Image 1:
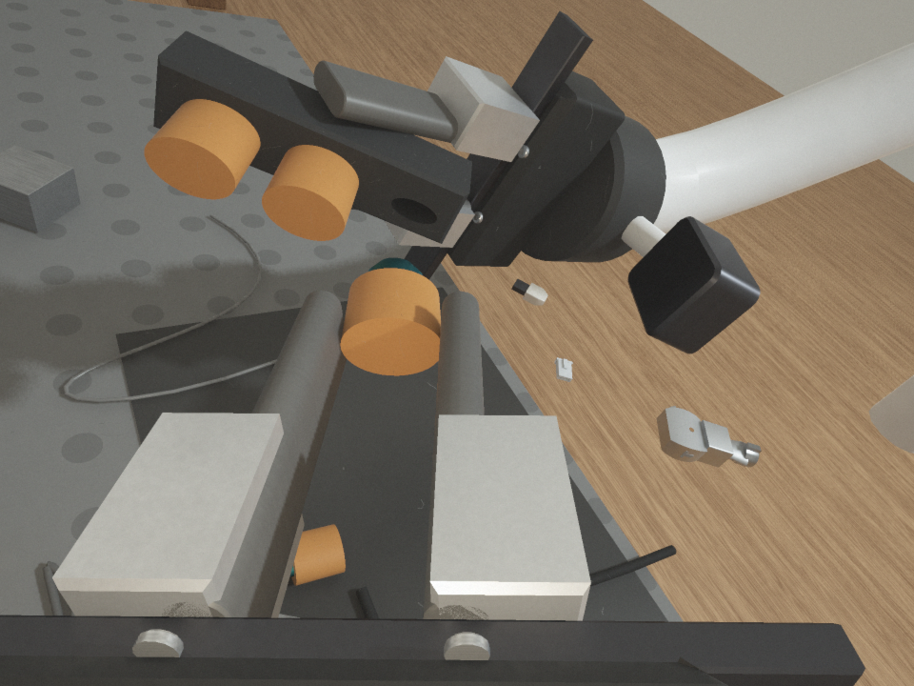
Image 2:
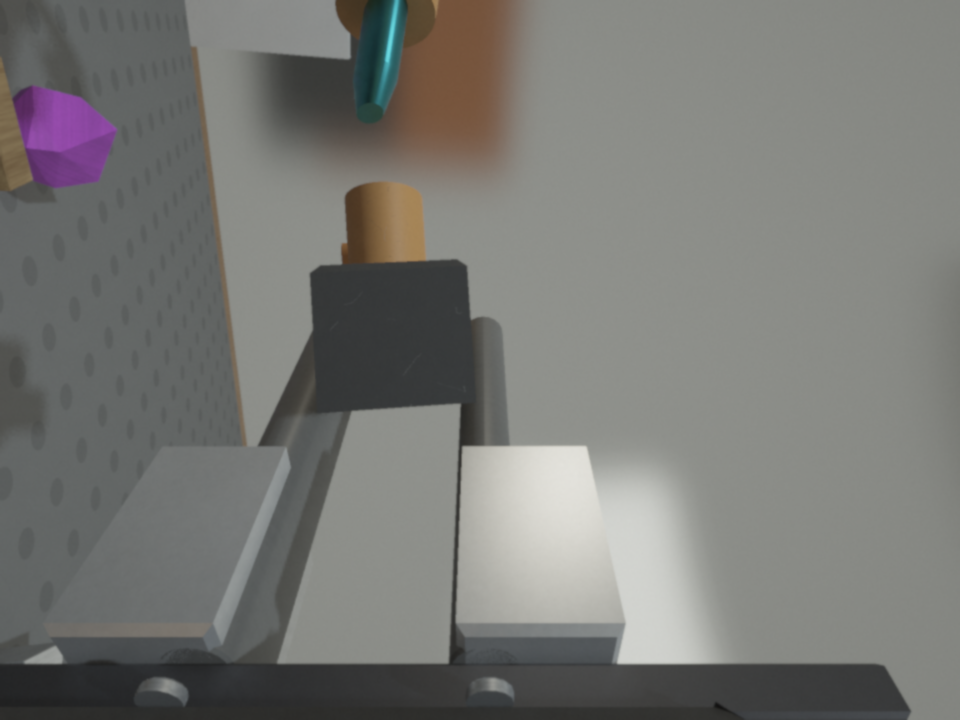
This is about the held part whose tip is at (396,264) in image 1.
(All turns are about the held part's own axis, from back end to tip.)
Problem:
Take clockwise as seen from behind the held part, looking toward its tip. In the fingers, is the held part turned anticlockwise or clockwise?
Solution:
clockwise
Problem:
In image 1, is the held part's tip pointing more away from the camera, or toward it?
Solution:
away
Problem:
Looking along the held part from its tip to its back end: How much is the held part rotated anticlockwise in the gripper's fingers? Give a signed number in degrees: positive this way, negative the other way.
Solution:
8
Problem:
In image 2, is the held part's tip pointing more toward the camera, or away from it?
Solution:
toward
